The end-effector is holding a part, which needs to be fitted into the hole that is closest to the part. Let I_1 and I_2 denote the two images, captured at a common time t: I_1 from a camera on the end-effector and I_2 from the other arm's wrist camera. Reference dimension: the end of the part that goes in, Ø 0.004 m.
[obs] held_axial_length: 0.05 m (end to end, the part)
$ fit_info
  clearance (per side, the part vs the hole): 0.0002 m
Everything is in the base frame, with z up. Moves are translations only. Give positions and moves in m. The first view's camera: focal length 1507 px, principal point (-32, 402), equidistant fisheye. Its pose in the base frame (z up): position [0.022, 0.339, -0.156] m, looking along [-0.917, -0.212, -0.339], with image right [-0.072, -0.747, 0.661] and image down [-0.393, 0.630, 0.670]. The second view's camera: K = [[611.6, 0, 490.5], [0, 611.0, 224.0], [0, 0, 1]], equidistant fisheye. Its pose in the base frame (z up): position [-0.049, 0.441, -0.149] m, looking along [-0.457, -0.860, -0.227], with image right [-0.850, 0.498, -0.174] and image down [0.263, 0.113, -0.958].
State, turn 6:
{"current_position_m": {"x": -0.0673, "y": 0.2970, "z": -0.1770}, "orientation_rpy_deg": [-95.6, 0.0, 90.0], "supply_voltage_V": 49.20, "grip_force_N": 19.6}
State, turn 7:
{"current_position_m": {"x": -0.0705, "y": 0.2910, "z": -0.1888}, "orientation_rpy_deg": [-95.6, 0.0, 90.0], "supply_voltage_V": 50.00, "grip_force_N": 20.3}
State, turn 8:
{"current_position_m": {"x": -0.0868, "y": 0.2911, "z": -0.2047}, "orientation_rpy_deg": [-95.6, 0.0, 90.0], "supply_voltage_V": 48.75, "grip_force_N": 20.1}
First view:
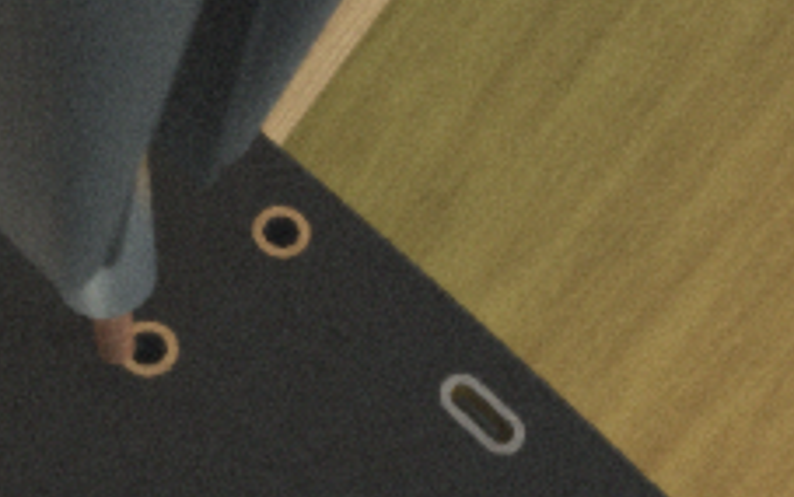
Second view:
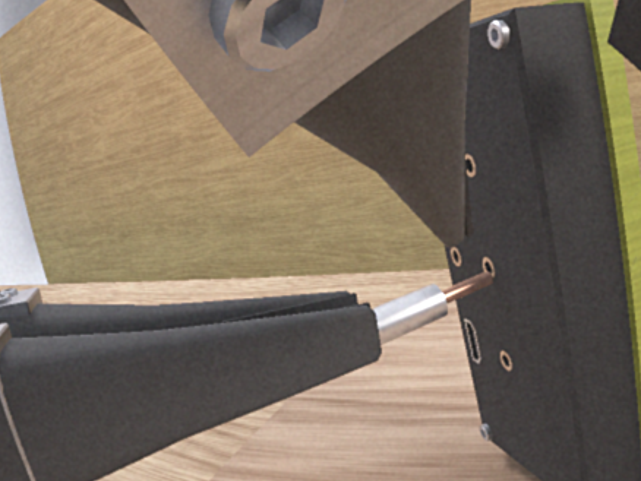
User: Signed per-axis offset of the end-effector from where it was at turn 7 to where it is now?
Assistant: {"x": -0.0163, "y": 0.0001, "z": -0.0159}
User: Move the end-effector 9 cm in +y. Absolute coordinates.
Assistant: {"x": -0.0868, "y": 0.3811, "z": -0.2047}
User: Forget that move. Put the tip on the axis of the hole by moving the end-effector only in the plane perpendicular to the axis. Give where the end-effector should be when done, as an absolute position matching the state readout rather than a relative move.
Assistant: {"x": -0.0868, "y": 0.2879, "z": -0.2030}
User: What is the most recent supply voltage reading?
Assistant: 48.75 V
